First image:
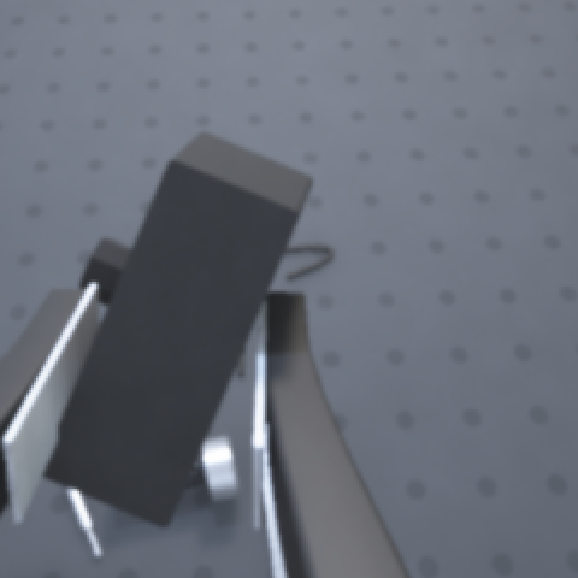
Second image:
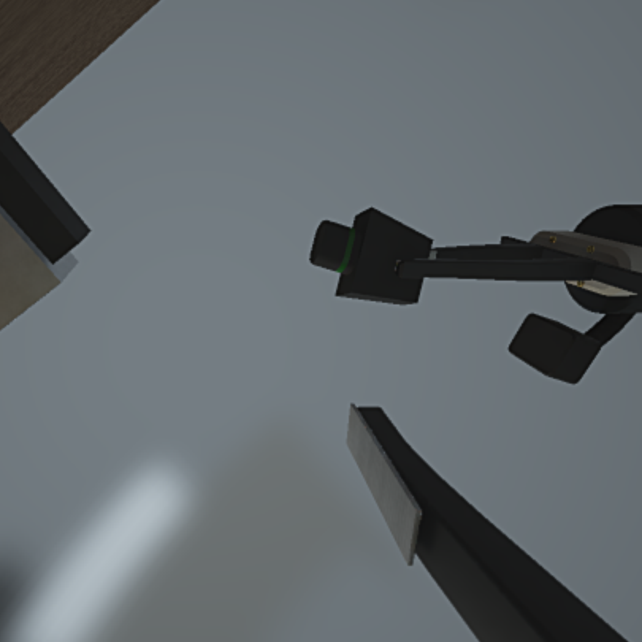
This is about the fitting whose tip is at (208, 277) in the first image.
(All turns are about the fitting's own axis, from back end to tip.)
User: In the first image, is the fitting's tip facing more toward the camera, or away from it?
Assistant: away
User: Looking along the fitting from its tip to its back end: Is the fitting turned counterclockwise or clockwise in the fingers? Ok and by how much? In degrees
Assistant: counterclockwise, 22°
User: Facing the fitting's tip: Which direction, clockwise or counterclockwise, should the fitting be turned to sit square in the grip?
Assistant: clockwise
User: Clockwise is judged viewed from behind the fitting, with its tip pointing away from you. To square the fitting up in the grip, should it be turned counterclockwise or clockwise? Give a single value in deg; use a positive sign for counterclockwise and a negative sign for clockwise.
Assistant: 22
